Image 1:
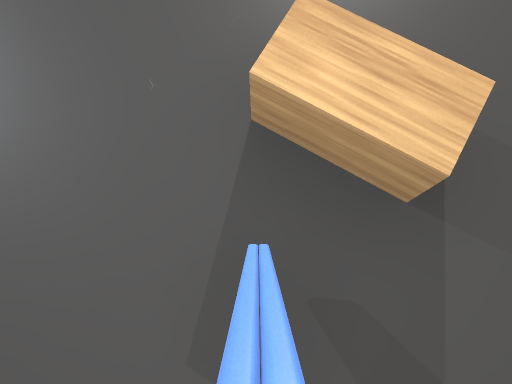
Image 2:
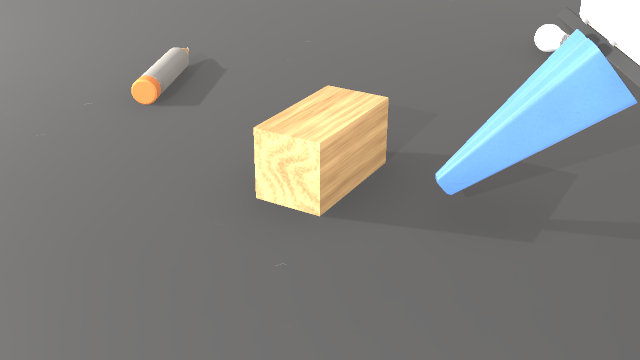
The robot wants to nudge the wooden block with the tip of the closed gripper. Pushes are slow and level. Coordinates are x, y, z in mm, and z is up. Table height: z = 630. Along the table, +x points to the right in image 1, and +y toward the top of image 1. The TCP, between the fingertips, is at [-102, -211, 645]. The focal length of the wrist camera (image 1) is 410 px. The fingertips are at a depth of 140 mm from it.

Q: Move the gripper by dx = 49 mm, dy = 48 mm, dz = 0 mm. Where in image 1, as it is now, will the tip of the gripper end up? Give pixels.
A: [391, 121]

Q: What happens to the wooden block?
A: It slides, and turns counterclockwise by about 30° (seen from above).

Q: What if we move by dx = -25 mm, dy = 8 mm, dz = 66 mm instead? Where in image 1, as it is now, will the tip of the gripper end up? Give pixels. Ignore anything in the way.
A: [128, 177]
